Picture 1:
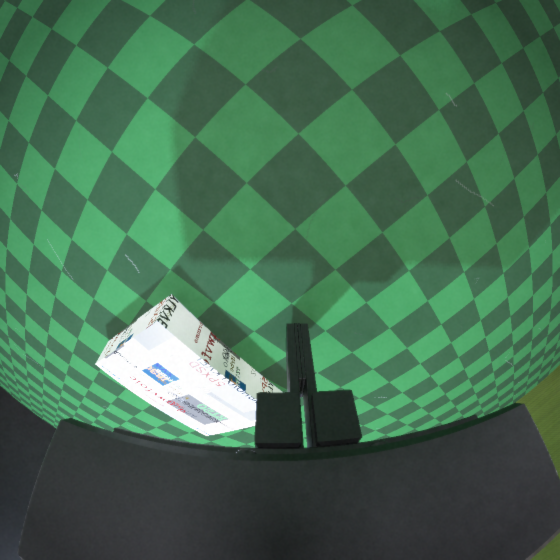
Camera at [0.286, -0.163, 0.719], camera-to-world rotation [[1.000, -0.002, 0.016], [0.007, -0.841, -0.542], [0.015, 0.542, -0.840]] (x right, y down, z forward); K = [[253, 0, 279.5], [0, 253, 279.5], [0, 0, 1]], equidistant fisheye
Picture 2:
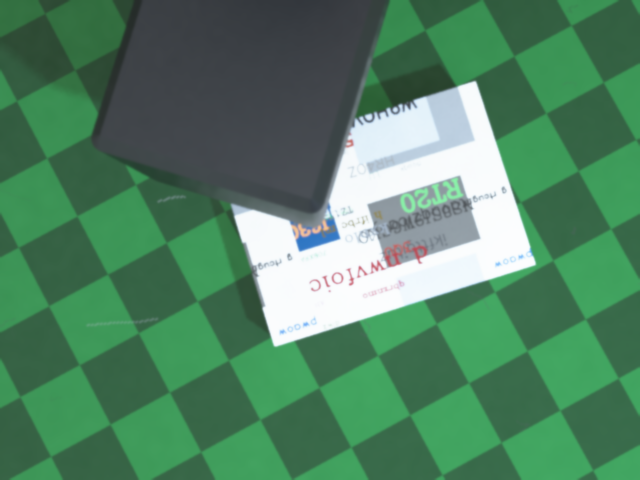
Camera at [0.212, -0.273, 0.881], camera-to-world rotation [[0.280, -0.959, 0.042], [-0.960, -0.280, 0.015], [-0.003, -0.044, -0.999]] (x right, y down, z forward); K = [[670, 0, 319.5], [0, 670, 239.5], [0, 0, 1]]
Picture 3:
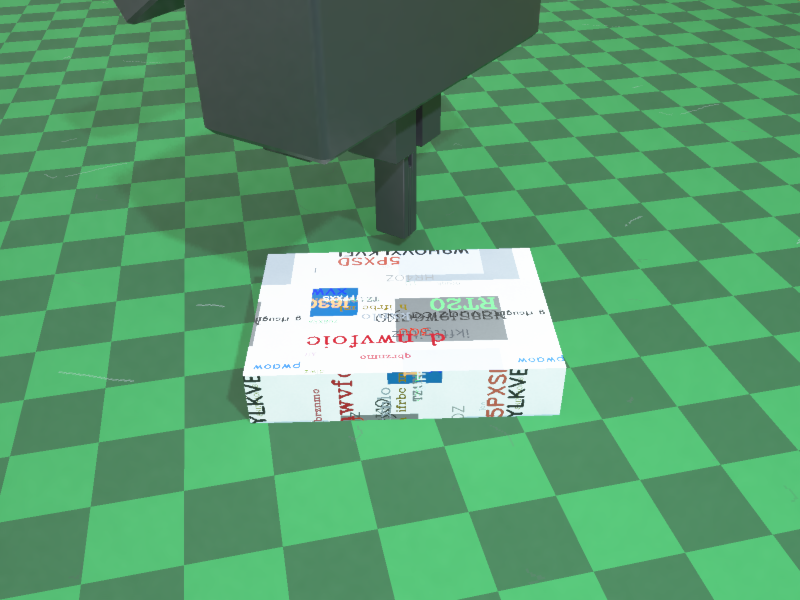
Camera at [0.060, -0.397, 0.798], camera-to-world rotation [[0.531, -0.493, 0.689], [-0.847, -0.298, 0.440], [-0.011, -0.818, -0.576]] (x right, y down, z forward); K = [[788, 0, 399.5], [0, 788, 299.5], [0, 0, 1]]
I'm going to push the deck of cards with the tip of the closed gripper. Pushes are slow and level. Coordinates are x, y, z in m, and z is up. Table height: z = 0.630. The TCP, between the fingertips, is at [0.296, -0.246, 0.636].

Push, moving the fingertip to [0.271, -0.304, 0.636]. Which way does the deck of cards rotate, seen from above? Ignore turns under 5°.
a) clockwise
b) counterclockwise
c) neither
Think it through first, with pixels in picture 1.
The push goes from [296, 333] to [252, 397].
In picture 1, it goes mostly down.
The center of mass is at [190, 383]. Projected to the push's height, it's at [192, 378].
The push's line passes right of the center of mass.
Pushing down, right of the center of mass, turns it clockwise.
Answer: a

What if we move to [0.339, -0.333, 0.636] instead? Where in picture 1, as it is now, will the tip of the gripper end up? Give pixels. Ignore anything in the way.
[349, 413]
